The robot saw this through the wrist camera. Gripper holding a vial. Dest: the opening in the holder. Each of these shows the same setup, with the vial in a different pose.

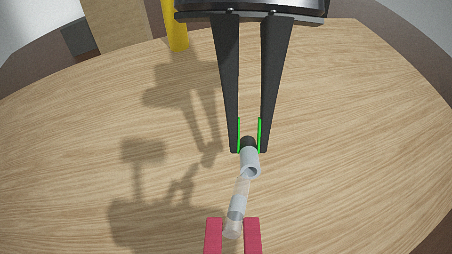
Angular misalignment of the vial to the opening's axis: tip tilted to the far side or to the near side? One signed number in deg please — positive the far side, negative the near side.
2
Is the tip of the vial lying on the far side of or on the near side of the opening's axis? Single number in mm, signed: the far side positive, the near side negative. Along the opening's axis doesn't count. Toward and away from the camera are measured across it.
-9.3
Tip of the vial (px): [244, 173]
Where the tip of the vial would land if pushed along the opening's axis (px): [244, 163]

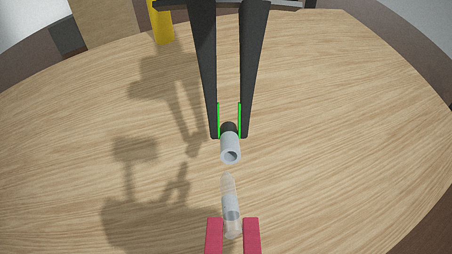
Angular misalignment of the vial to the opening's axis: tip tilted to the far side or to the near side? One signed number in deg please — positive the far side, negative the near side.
1
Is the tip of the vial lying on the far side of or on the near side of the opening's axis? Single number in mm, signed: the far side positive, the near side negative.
1.0
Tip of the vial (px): [225, 171]
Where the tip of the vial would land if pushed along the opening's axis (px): [225, 157]

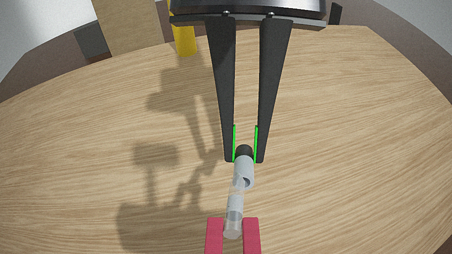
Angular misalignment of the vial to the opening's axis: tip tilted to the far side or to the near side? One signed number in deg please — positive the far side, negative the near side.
0
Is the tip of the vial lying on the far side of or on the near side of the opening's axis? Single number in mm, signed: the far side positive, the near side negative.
-8.7
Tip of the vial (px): [238, 173]
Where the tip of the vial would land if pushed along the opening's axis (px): [238, 173]

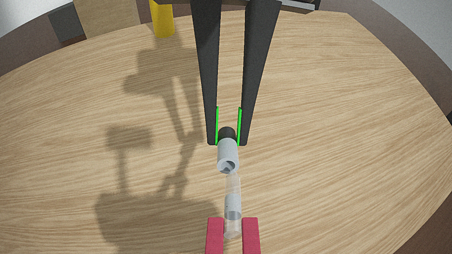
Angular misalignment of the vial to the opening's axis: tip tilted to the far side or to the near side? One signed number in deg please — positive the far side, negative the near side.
0
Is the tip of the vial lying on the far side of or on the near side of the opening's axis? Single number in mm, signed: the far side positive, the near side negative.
0.2
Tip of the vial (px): [232, 170]
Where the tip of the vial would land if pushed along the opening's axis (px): [232, 166]

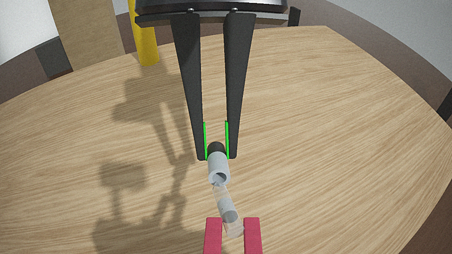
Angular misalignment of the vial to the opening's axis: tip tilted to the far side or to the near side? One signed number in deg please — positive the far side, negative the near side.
7
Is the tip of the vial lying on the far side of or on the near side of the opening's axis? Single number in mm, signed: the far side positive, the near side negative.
4.1
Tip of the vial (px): [216, 183]
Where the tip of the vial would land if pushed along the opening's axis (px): [216, 182]

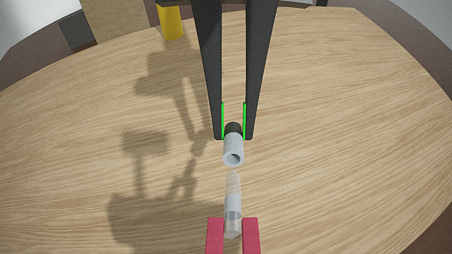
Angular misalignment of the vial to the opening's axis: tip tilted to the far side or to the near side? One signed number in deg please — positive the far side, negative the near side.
0
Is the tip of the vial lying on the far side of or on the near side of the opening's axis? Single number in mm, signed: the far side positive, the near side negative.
1.6
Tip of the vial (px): [232, 170]
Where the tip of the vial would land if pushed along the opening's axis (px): [232, 160]
